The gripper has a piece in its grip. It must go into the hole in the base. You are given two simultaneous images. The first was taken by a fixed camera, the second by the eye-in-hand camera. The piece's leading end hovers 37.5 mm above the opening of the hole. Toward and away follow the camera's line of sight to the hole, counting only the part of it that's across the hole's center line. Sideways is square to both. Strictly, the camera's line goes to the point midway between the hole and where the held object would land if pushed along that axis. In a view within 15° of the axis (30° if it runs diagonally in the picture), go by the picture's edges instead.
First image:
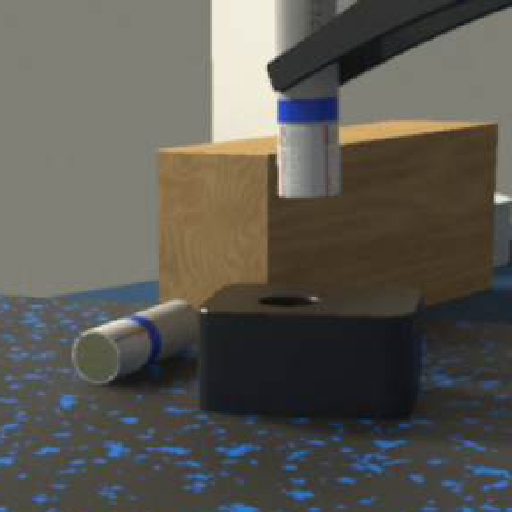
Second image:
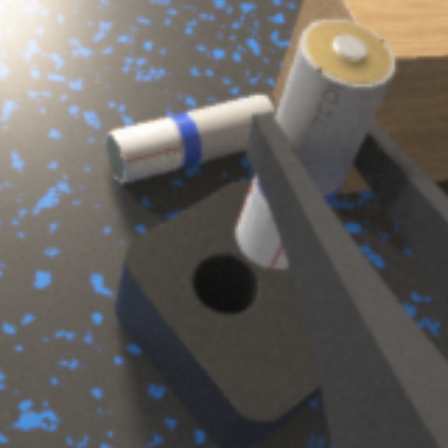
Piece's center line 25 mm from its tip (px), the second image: [296, 182]
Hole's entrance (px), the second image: [226, 283]
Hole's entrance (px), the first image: [288, 301]
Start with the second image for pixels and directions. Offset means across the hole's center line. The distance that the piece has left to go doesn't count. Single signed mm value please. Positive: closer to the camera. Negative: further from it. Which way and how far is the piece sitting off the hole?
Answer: 3
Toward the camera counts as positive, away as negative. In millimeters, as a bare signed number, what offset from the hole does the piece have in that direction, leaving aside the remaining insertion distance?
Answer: 3
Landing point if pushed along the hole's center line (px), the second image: [241, 298]
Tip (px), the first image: [309, 195]
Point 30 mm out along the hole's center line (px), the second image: [249, 234]
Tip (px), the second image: [272, 237]
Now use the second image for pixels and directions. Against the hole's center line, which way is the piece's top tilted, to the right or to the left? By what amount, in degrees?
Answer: 1° left
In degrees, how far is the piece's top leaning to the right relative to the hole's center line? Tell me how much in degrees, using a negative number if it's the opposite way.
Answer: -1
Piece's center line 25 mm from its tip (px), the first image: [308, 121]
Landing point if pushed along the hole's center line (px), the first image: [308, 301]
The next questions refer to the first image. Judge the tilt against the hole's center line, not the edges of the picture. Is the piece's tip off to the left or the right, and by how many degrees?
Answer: The right, 2°
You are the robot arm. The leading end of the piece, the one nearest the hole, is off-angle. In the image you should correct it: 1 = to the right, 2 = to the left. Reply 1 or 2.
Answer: 2
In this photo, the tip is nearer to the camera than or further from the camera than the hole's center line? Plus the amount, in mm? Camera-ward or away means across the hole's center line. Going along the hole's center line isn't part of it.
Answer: 0 mm
